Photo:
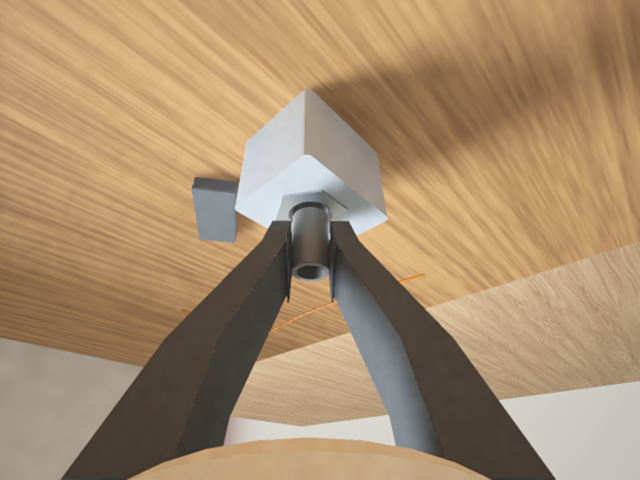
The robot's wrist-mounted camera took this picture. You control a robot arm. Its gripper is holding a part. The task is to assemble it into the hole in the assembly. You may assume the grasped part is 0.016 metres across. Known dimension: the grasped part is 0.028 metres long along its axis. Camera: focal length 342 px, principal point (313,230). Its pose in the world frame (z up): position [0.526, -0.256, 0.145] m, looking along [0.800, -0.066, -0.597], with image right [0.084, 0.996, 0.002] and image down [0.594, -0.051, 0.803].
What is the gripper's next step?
It's lined up and straight, so push it straight in.

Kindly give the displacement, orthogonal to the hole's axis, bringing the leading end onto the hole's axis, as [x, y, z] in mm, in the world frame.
[0.0, 0.0, 0.0]

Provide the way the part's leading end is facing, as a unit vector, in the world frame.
[0.00, 0.00, -1.00]

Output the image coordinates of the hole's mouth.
(310,216)

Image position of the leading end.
(310,218)

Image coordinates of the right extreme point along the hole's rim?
(328,216)

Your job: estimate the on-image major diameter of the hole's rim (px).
36

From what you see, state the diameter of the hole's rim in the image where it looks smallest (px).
23

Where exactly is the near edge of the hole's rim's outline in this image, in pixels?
(310,204)

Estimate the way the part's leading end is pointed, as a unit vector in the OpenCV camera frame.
[0.00, -0.80, 0.60]

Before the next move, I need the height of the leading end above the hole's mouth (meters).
0.0015

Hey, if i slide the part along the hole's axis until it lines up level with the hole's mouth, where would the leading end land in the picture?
(310,216)
